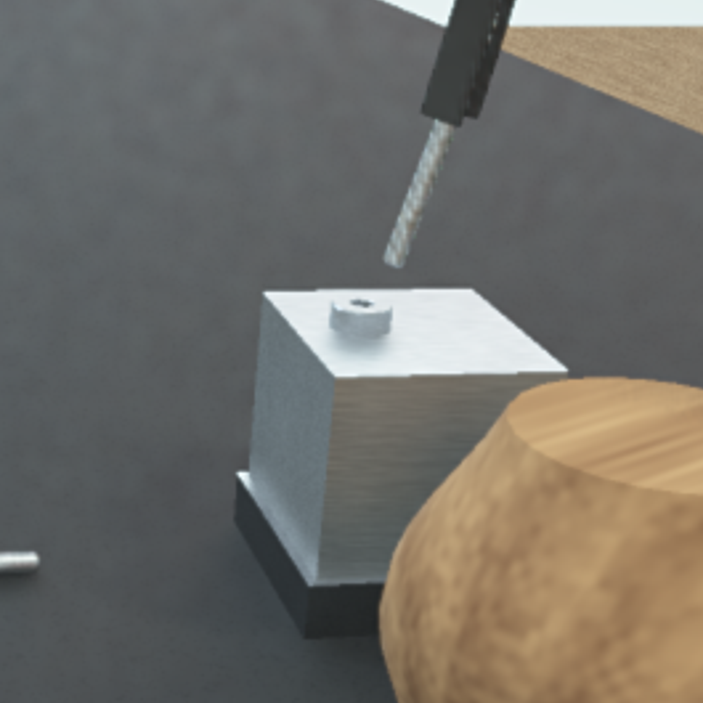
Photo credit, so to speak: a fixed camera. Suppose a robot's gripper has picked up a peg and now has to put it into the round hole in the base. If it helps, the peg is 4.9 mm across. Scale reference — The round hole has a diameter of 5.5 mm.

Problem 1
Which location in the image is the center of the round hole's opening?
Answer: [362, 303]
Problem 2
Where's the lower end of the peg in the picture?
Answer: [392, 264]
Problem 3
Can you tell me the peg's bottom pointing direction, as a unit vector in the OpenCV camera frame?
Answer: [-0.31, 0.90, 0.32]
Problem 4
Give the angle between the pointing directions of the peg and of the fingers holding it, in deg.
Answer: 8°
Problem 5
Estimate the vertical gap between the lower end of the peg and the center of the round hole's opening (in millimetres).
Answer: 10 mm
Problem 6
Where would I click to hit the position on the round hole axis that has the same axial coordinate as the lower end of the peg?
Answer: [366, 261]
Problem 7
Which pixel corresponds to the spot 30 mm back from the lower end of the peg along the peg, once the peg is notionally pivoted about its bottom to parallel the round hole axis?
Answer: [405, 135]
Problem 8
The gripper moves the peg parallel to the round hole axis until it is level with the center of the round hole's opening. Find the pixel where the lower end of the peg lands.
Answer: [387, 306]
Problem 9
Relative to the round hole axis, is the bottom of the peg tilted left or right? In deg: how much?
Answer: left, 15°
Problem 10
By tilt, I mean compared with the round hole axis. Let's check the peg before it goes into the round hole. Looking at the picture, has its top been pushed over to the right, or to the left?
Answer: Right
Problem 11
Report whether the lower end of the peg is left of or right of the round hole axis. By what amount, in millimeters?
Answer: right, 6 mm
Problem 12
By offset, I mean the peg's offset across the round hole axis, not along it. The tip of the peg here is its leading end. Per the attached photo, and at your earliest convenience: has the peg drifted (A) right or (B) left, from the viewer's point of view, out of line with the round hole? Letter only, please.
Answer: A
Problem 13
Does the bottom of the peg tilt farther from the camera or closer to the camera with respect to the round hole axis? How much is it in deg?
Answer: closer, 2°
